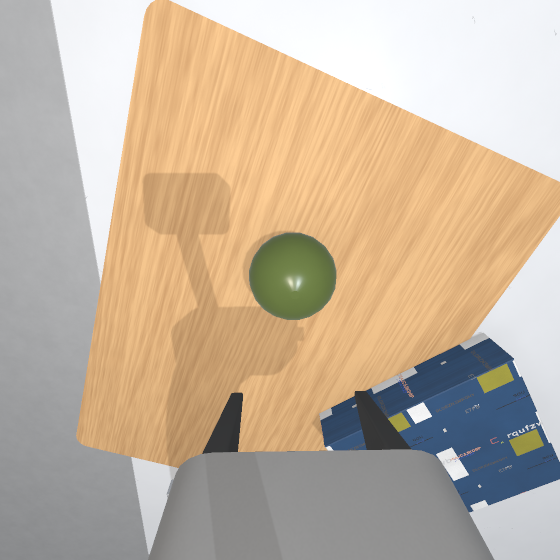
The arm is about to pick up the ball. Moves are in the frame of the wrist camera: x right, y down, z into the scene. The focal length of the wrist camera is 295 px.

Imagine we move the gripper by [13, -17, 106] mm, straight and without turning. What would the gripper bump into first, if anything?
Nothing

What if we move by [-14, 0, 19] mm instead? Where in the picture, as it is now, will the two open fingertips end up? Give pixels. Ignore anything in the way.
[223, 382] and [323, 381]

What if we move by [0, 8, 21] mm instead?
[247, 394] and [345, 393]

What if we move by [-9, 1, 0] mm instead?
[226, 397] and [338, 396]
